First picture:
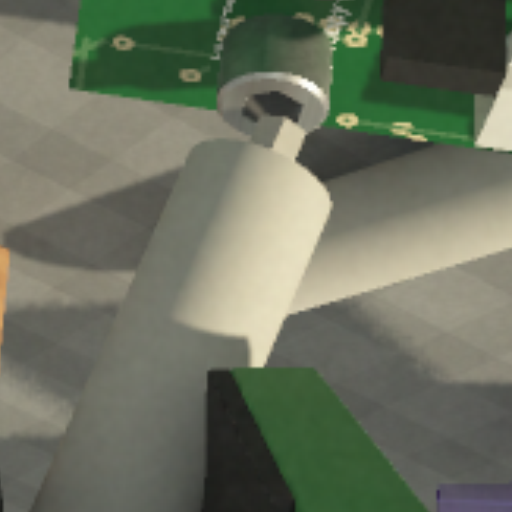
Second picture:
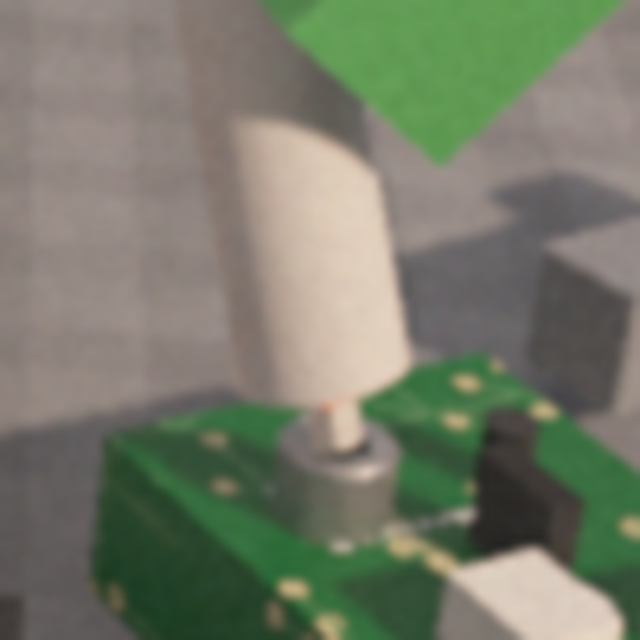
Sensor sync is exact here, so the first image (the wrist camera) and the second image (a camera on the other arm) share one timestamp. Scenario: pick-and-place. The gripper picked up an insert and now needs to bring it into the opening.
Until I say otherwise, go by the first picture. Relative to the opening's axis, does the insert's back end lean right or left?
Left
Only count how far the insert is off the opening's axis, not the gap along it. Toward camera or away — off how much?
1.3 mm away from the camera.
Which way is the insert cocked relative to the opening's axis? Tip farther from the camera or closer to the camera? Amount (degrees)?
8 deg closer
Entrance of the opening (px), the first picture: (271, 110)
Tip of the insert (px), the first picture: (282, 128)
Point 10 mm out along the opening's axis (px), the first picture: (264, 211)
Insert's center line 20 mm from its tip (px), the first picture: (190, 338)
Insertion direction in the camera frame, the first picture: [0.19, -0.80, 0.56]
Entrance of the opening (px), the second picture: (339, 440)
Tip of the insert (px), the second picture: (335, 441)
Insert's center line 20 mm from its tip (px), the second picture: (291, 185)
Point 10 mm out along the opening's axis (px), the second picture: (357, 321)
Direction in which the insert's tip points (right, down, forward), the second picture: [0.18, 0.94, 0.29]
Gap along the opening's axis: 0.8 mm
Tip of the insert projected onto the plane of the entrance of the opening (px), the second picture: (334, 450)
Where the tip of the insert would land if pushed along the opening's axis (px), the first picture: (282, 120)
